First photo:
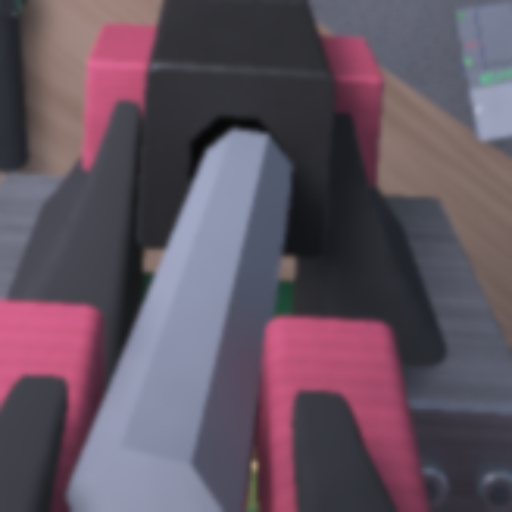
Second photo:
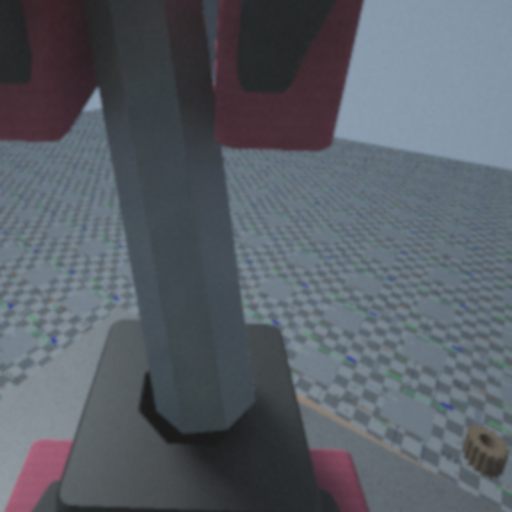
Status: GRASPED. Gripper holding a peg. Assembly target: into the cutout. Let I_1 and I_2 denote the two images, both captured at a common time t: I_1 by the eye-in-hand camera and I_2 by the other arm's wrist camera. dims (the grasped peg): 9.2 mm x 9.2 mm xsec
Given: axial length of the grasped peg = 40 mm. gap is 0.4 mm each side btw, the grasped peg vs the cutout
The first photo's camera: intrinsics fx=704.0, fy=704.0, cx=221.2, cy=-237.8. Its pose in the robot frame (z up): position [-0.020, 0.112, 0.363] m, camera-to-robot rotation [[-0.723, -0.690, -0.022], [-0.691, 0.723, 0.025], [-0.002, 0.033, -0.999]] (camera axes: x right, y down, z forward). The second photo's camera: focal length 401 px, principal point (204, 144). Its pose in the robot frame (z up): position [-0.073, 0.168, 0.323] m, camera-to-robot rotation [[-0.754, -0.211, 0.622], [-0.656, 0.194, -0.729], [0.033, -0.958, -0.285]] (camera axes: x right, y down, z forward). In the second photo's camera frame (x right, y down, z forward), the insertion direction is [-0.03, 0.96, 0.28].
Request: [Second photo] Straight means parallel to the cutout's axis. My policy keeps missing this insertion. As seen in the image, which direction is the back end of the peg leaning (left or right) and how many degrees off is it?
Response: Left, 10 degrees

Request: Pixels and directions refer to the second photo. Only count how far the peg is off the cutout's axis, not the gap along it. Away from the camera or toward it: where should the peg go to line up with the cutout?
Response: Away from it

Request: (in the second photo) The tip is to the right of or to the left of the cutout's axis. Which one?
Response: right

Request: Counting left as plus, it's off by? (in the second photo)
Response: -1 mm

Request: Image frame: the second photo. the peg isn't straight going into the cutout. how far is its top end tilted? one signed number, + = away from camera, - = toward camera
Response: +6°

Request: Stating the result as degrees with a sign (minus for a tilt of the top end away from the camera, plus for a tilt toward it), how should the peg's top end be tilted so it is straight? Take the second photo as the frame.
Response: +6°
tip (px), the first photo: (247, 176)
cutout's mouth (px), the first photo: (235, 163)
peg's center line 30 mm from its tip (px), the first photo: (187, 399)
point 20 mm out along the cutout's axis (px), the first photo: (240, 312)
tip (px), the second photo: (206, 389)
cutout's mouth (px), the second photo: (193, 392)
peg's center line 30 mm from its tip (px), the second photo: (157, 78)
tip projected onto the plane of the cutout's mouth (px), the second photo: (205, 399)
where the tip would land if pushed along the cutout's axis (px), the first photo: (247, 169)
